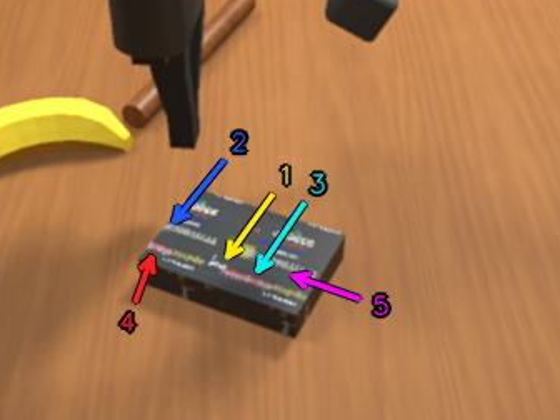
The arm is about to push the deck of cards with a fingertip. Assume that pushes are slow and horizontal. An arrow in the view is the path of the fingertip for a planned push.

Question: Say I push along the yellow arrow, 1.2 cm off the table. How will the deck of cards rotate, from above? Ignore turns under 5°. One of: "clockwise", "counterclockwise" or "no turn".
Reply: counterclockwise
